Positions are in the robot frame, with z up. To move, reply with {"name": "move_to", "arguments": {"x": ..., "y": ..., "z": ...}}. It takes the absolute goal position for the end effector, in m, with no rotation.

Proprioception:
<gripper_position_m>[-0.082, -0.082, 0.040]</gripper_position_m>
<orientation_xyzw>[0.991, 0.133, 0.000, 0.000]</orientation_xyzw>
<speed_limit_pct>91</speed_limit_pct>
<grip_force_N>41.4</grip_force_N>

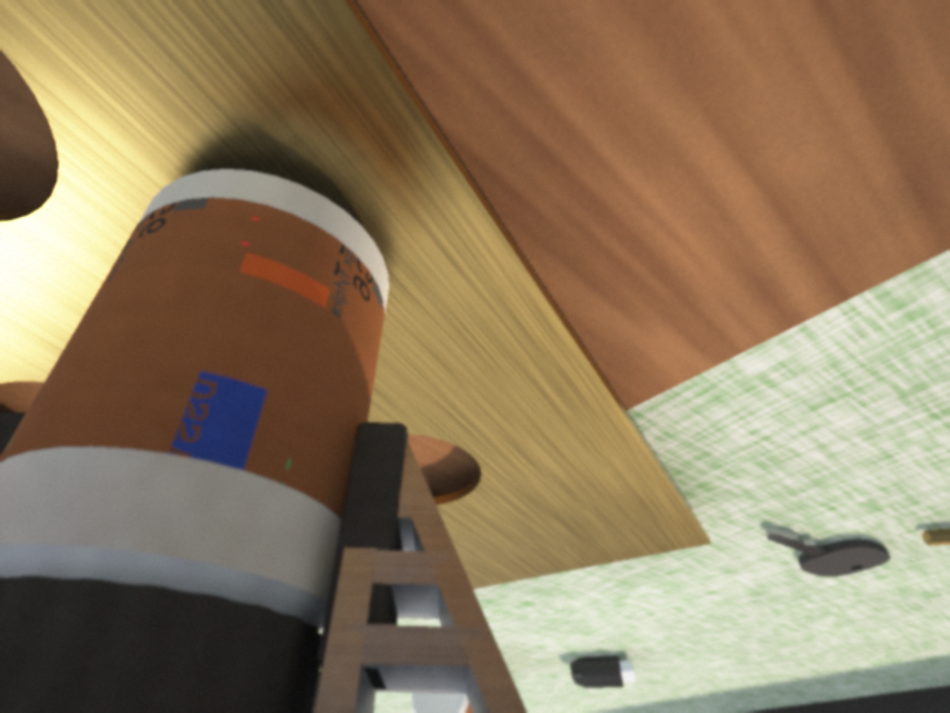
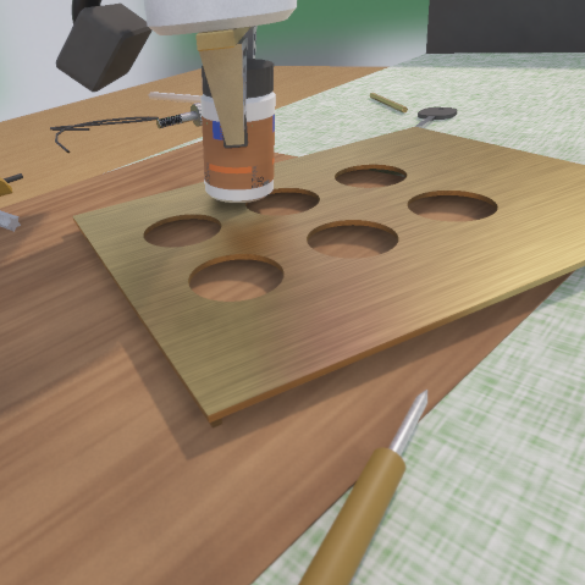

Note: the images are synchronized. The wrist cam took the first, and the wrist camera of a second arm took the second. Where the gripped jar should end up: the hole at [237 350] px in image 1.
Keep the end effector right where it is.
{"name": "move_to", "arguments": {"x": -0.082, "y": -0.082, "z": 0.040}}
